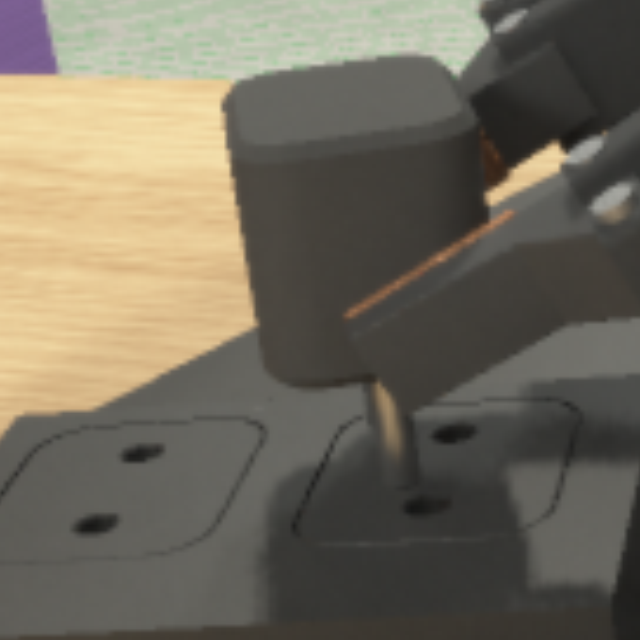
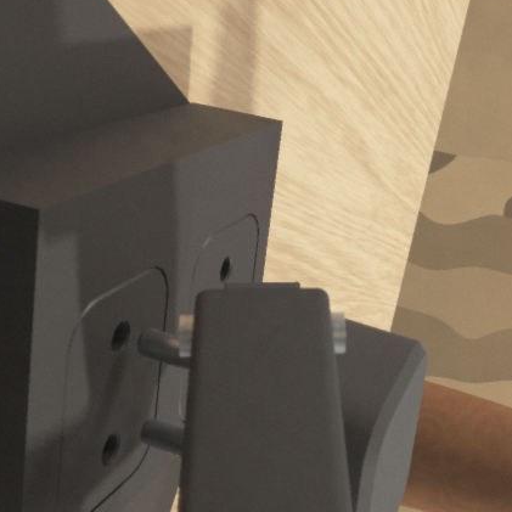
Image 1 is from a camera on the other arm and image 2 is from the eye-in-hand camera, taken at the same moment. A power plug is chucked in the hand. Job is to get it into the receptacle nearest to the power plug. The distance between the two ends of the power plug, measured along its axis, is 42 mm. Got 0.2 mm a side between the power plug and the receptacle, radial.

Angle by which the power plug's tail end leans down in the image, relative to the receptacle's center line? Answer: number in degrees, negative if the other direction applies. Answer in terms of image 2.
2.7
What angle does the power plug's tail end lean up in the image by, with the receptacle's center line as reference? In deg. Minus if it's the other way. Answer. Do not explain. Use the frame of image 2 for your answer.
-2.7
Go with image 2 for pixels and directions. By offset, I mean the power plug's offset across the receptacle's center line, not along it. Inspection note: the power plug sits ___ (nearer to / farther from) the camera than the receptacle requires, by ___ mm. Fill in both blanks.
Farther from, 5 mm
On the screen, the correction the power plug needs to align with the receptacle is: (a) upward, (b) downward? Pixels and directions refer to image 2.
(b) downward
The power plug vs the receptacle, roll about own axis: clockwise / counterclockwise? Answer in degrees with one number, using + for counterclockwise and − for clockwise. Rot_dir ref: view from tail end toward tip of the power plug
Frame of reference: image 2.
16.4
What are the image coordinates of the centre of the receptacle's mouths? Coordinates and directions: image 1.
(441, 468)
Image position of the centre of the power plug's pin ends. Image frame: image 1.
(394, 453)
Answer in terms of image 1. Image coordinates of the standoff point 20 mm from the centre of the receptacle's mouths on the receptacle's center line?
(415, 308)
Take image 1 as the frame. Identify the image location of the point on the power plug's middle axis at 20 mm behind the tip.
(371, 290)
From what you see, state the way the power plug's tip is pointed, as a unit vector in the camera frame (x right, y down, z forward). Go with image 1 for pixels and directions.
[0.10, 0.91, 0.40]
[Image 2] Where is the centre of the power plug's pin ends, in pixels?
(144, 386)
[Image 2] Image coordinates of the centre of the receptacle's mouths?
(115, 394)
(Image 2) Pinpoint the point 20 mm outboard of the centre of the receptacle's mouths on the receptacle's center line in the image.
(233, 428)
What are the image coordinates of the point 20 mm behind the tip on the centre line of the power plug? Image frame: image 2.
(257, 425)
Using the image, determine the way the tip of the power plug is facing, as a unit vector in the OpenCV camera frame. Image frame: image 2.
[-0.93, -0.26, 0.25]
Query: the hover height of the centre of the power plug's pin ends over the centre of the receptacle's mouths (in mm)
2 mm
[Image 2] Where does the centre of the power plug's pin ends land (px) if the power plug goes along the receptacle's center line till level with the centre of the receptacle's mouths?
(132, 383)
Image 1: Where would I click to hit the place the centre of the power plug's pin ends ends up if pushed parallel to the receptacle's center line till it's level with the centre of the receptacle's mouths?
(397, 469)
